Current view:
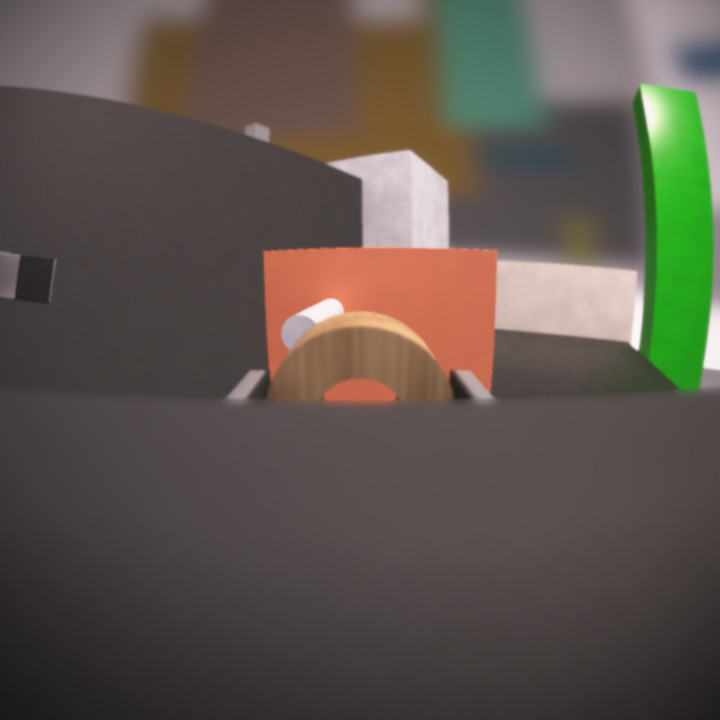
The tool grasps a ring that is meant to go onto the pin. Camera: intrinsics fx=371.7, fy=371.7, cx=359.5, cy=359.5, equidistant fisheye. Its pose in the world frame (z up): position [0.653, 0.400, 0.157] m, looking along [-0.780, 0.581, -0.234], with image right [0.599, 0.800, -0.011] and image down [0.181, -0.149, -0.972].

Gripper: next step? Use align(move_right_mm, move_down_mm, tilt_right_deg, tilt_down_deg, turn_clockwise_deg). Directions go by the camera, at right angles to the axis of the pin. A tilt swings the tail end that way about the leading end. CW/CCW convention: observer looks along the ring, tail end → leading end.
align(-16.3, -10.6, -4, -3, 0)

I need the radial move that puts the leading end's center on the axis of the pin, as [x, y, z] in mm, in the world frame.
[-10.6, -12.3, 10.8]

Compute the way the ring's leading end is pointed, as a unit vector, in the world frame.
[-0.80, 0.60, 0.05]
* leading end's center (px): (359, 390)
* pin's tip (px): (300, 334)
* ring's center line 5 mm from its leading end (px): (359, 398)
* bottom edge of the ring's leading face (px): (359, 457)
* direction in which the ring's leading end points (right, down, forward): [0.00, -0.29, 0.96]
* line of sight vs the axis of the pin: 16 degrees
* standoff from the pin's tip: 12.3 mm
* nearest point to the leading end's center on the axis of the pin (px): (288, 343)
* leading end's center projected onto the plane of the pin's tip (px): (363, 375)
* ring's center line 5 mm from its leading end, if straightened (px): (358, 397)
